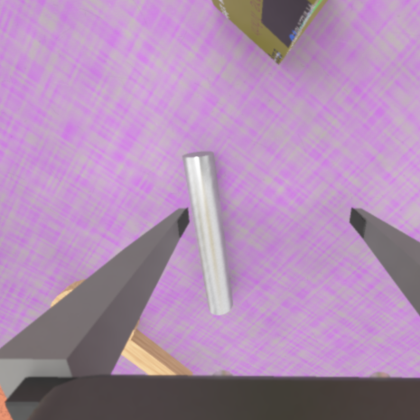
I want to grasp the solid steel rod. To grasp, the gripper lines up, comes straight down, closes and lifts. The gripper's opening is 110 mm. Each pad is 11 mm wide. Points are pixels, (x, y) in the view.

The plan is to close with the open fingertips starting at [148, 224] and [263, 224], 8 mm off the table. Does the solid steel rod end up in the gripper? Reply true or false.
true
